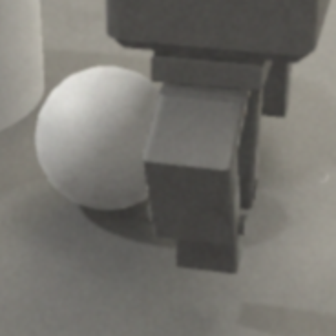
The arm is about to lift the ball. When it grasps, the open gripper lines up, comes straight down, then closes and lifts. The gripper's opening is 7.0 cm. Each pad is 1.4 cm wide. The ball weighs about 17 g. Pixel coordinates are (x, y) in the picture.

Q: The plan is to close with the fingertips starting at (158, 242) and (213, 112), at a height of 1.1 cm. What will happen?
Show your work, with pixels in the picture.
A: Way in: clear.
The fingers overlap it by 1.9 cm from their tips.
They meet a corner or a slope.
That's too steep for friction to hold.
Answer: It slips out as the fingers close.
